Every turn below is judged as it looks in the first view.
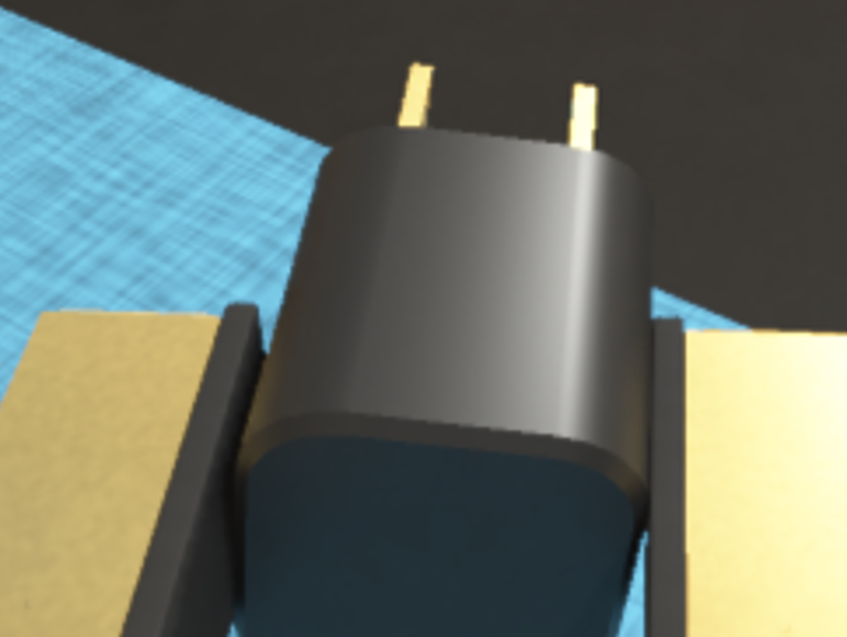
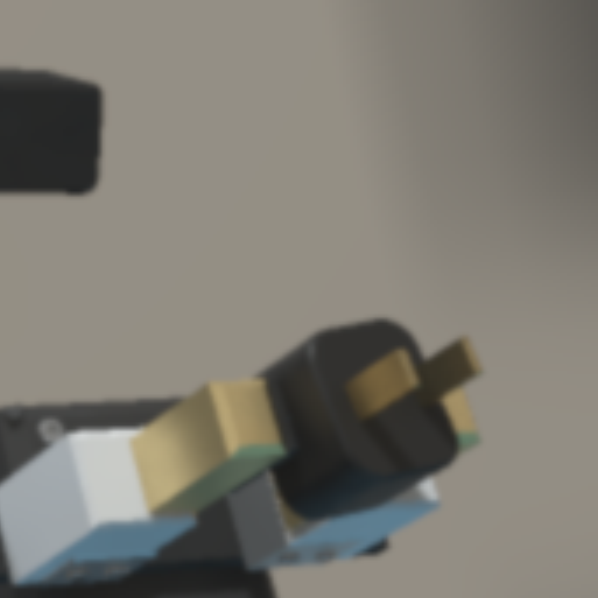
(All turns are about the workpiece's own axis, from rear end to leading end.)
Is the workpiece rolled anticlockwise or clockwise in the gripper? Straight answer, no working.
clockwise

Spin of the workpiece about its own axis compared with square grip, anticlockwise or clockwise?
clockwise
